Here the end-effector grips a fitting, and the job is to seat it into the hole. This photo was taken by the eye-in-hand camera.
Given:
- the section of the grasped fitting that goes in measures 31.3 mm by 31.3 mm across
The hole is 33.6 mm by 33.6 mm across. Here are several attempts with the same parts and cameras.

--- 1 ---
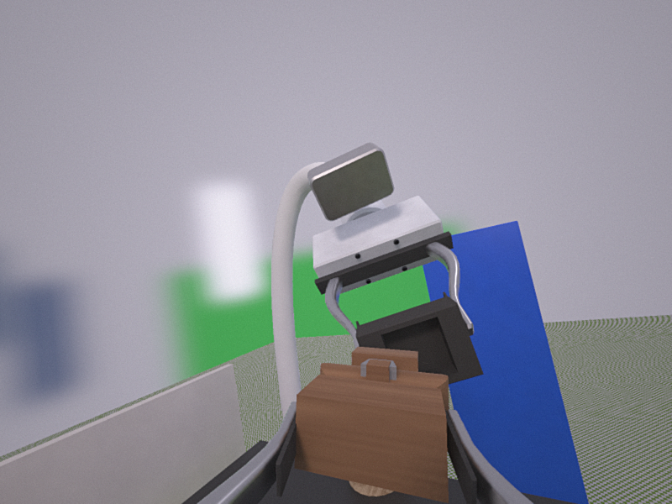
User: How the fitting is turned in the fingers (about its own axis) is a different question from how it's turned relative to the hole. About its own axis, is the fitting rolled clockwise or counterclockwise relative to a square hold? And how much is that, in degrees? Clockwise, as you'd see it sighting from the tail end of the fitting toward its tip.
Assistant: 1° clockwise
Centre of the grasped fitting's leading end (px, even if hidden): (387, 379)
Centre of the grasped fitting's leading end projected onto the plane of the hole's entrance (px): (385, 366)
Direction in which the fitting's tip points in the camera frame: [0.29, 0.11, 0.95]
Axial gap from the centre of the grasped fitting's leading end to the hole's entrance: 15.0 mm

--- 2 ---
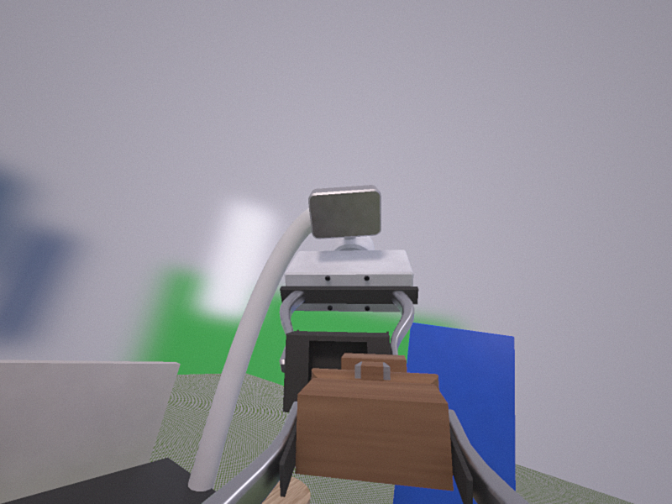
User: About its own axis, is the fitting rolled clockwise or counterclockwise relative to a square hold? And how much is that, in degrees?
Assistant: 0°
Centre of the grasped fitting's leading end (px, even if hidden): (374, 384)
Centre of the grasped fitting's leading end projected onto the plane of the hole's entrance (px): (374, 381)
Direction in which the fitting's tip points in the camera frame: [0.16, 0.19, 0.97]
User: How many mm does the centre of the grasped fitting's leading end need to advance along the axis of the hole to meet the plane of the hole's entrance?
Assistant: Unclear when looking along the axis: roughly 1 to 19 mm. A look from the side would help.

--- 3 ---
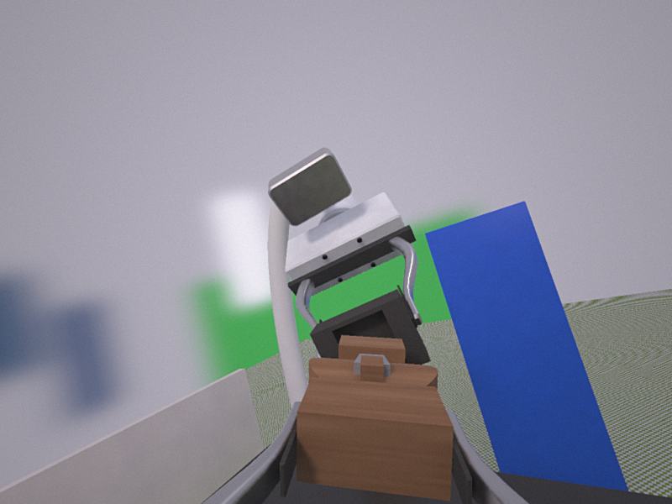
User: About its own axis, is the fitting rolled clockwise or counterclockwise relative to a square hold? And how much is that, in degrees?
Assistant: 2° clockwise
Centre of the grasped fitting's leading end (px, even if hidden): (370, 365)
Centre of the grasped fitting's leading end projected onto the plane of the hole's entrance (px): (371, 349)
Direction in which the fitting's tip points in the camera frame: [0.12, -0.05, 0.99]
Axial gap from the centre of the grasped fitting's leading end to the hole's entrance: 19.3 mm

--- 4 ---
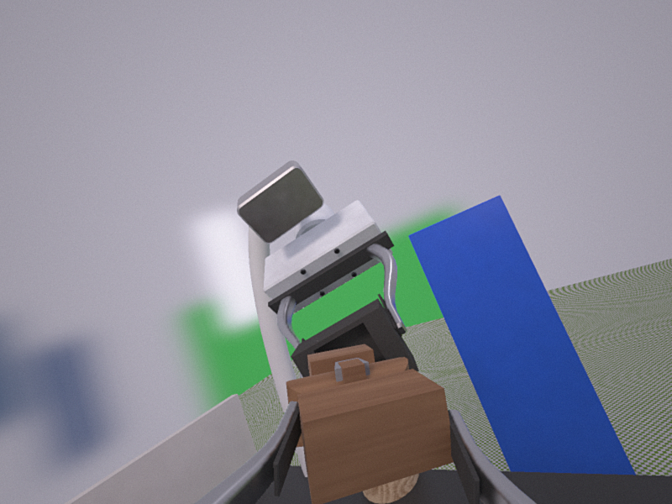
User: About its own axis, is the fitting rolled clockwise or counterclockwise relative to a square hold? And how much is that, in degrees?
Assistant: 8° counterclockwise
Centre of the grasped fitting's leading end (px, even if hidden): (339, 379)
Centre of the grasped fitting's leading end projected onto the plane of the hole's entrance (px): (342, 367)
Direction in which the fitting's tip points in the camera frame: [-0.21, 0.12, 0.97]
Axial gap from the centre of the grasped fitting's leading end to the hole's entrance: 12.7 mm

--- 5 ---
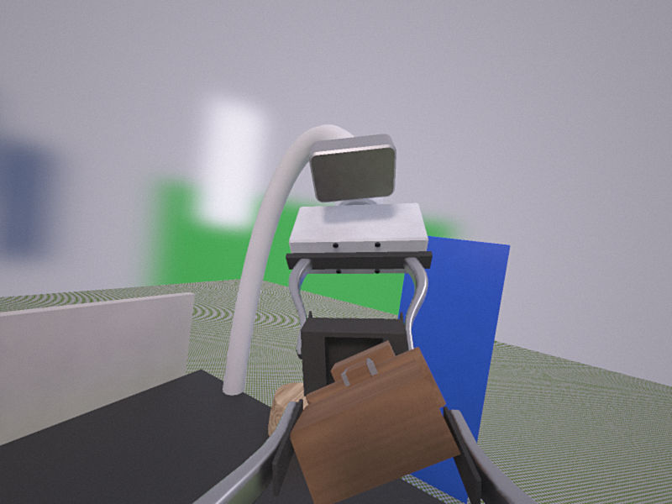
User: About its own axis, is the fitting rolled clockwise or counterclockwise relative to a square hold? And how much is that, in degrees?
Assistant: 24° counterclockwise
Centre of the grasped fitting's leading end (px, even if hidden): (374, 379)
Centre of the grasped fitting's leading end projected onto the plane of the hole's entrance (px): (373, 366)
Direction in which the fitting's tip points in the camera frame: [0.15, 0.13, 0.98]
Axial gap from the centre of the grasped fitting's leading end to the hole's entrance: 12.4 mm

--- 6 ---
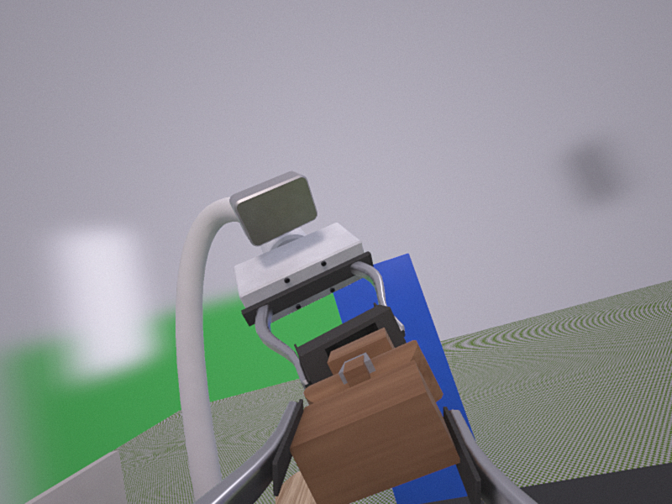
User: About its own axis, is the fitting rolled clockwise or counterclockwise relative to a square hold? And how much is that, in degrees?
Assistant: 26° counterclockwise
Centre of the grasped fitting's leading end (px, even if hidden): (370, 365)
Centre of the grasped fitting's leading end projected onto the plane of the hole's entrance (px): (362, 357)
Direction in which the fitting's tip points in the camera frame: [0.12, -0.05, 0.99]
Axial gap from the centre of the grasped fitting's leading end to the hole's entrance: 14.4 mm

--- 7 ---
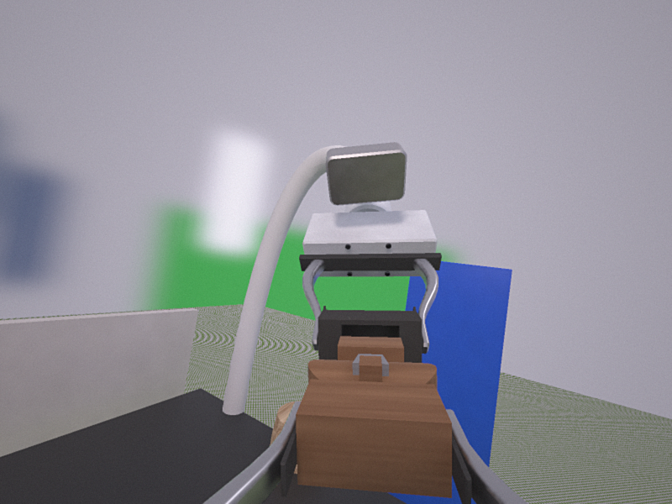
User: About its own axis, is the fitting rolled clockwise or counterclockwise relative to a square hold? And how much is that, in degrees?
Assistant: 0°
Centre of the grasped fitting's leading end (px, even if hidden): (370, 365)
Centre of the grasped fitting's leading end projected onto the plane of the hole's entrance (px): (370, 353)
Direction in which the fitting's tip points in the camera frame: [0.12, -0.05, 0.99]
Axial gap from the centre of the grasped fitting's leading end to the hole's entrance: 15.0 mm

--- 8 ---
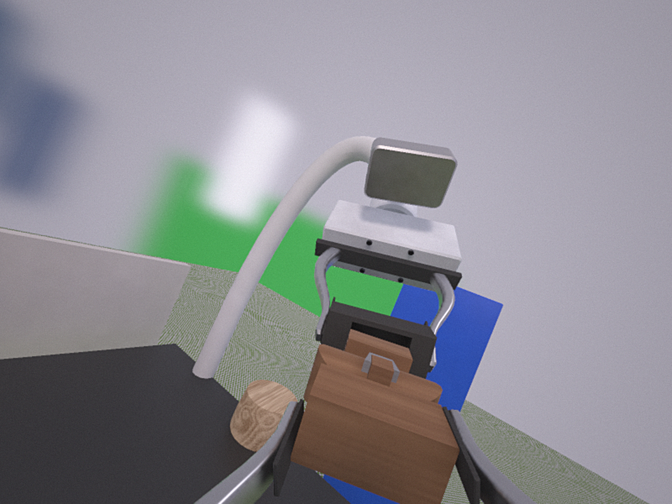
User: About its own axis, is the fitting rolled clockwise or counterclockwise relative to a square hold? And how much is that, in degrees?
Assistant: 18° clockwise
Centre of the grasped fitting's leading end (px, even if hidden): (370, 365)
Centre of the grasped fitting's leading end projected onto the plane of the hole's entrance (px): (370, 359)
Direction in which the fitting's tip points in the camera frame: [0.12, -0.05, 0.99]
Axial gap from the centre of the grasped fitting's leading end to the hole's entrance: 6.6 mm
